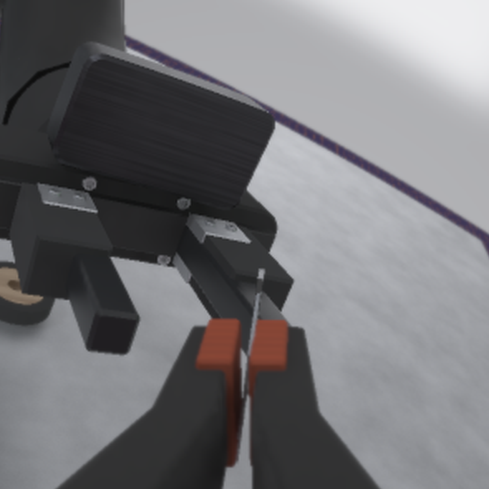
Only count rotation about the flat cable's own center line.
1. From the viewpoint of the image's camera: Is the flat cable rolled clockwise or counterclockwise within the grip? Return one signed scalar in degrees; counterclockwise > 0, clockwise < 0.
-7.0
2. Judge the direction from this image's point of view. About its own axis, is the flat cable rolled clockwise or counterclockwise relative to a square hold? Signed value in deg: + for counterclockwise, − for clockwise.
-7.0
